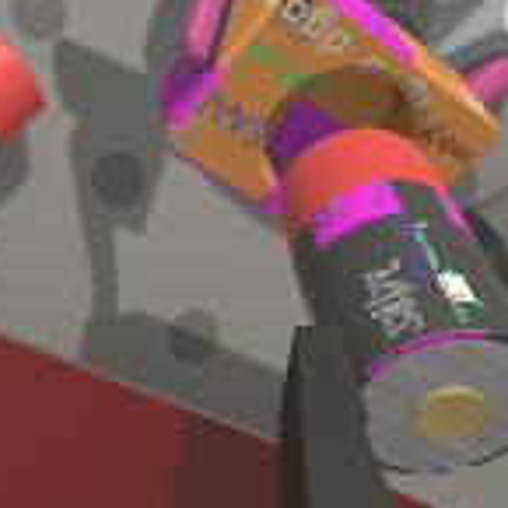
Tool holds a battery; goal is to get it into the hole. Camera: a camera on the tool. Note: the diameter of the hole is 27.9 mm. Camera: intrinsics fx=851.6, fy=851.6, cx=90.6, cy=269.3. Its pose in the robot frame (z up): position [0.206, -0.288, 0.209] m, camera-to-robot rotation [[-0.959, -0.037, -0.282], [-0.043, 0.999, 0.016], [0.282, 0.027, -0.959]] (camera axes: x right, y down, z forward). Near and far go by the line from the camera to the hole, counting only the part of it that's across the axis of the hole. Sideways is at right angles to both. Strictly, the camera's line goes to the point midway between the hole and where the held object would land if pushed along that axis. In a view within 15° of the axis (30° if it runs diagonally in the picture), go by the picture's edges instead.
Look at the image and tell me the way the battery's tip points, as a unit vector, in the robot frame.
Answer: [-0.21, -0.59, -0.78]
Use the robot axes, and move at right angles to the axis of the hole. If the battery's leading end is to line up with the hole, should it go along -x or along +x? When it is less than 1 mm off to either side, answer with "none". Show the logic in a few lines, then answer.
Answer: Move right ≈ 2.2 mm, along [-0.72, -0.44, 0.53]
Move to the far side ≈ 1.5 mm, along [-0.66, 0.67, -0.34]
x: 2.2 × -0.72 + 1.5 × -0.66 = -2.6 mm
So: -x
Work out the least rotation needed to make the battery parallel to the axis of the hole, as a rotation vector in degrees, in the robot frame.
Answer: [0, 0, 0]
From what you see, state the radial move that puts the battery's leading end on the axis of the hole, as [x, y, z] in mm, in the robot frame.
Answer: [-2.6, 0.0, 0.7]
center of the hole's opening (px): [343, 144]
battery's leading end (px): [352, 195]
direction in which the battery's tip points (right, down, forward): [0.01, -0.61, 0.79]
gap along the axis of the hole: 18.1 mm
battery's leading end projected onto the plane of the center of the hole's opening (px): [329, 143]
